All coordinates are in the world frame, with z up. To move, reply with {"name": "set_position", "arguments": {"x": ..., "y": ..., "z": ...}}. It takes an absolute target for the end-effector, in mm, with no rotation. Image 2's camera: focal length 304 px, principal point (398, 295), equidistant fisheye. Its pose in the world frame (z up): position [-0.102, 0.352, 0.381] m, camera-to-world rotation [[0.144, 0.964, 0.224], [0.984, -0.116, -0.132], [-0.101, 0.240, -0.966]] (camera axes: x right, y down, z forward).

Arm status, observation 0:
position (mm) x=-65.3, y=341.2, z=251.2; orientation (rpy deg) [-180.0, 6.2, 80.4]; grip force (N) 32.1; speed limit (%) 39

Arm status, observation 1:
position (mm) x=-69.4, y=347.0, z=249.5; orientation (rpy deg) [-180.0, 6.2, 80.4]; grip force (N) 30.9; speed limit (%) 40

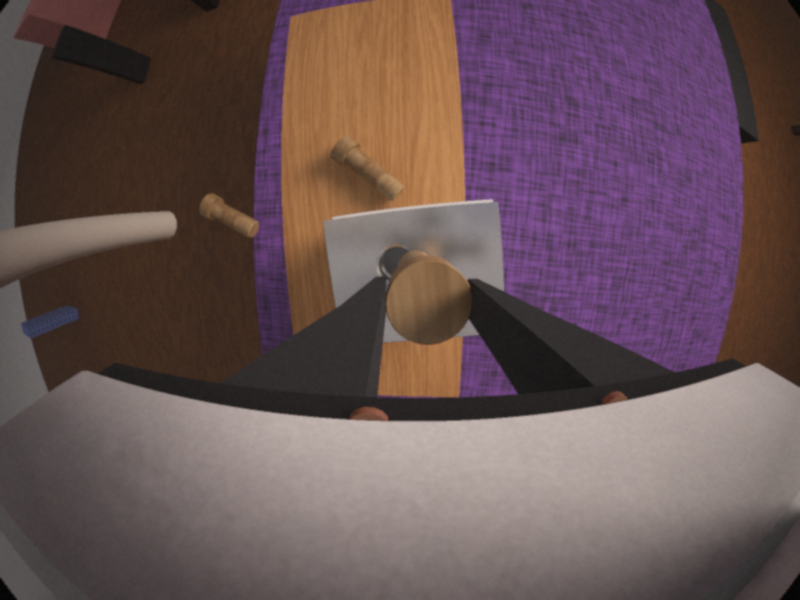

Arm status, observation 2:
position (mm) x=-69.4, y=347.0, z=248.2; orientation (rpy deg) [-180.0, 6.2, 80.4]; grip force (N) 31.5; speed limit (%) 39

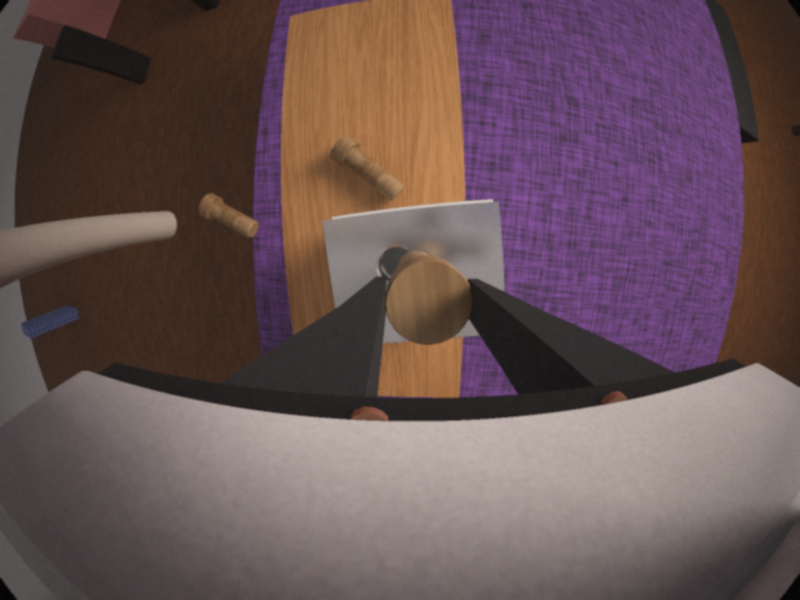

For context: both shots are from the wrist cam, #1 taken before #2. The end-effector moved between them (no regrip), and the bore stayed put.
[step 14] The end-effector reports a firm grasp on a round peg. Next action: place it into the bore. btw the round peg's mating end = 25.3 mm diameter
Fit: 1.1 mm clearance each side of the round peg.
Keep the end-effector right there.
{"name": "set_position", "arguments": {"x": -69.4, "y": 347.0, "z": 248.2}}

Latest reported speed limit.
39%

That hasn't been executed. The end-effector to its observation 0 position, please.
{"name": "set_position", "arguments": {"x": -65.3, "y": 341.2, "z": 251.2}}
